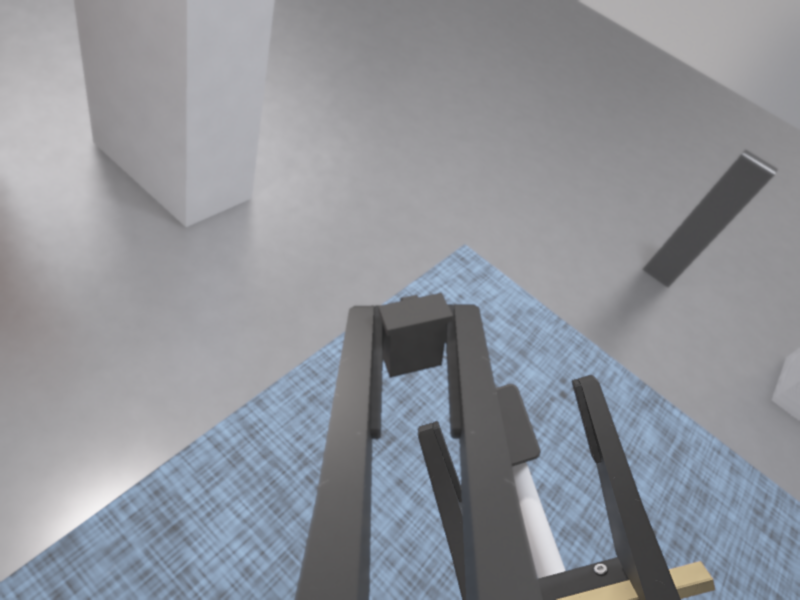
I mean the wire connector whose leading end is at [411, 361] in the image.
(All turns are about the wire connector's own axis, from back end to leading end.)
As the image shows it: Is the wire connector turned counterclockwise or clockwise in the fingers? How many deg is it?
Counterclockwise, 17 deg
